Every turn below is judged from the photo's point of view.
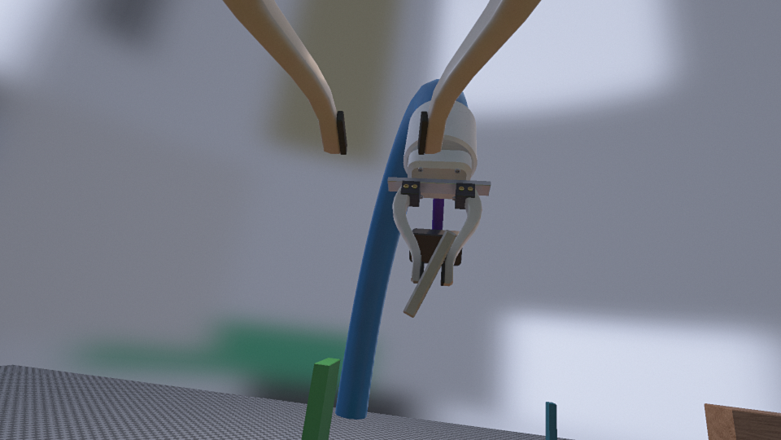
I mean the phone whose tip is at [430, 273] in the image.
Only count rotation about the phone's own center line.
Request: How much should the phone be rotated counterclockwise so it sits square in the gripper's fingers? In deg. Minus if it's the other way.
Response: 24
